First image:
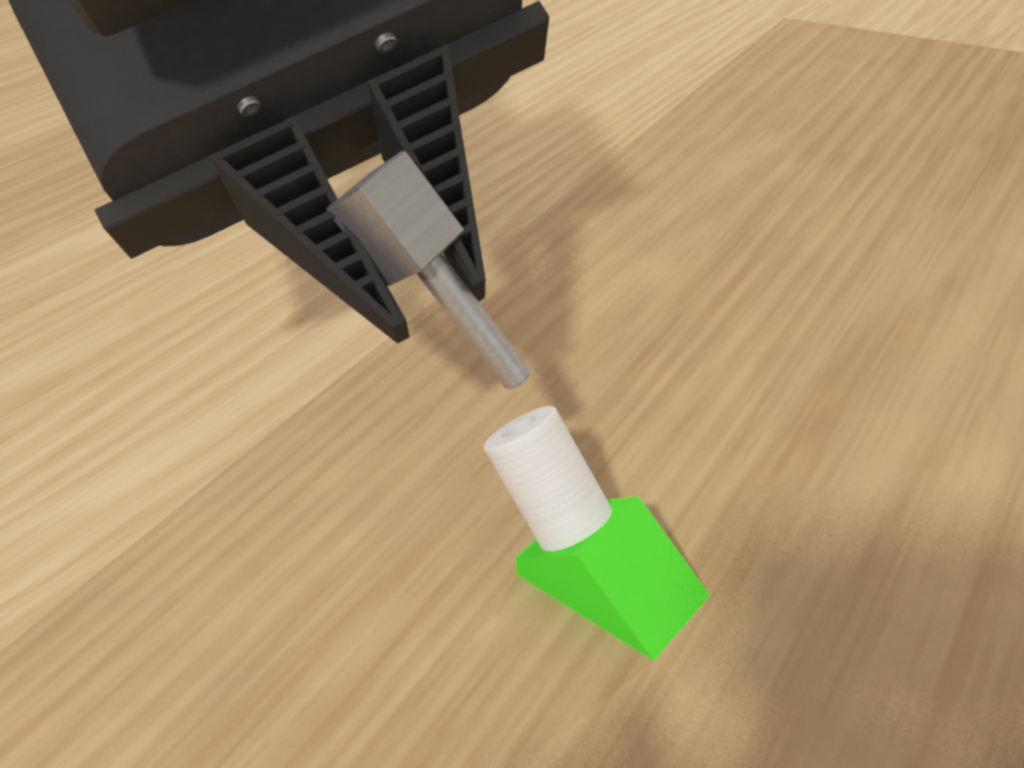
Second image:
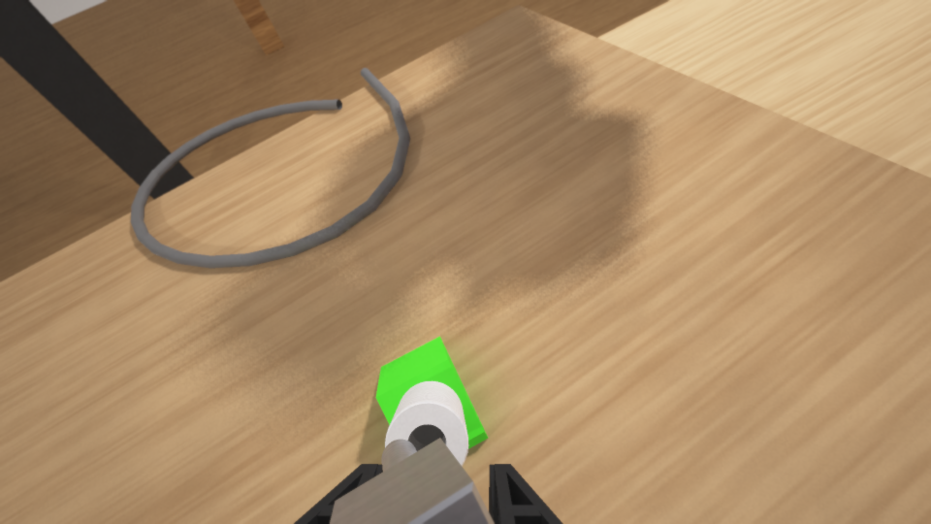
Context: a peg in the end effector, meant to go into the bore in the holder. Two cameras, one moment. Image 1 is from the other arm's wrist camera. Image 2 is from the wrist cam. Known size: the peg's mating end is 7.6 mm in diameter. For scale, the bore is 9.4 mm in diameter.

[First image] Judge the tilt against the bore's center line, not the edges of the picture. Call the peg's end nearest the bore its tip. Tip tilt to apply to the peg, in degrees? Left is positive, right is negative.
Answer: +8°
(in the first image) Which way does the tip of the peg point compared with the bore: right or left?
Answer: Right
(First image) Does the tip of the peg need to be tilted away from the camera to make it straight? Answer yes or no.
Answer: no
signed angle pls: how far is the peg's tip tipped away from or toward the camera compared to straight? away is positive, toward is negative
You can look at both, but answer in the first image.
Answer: +6°
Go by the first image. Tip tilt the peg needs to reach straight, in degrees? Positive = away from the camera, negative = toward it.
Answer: -6°
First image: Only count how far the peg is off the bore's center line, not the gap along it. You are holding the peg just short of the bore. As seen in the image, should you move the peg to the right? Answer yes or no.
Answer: No
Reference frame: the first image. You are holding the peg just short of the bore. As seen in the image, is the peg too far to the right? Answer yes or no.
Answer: Yes
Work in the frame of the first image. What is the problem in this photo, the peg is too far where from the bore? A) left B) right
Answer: B
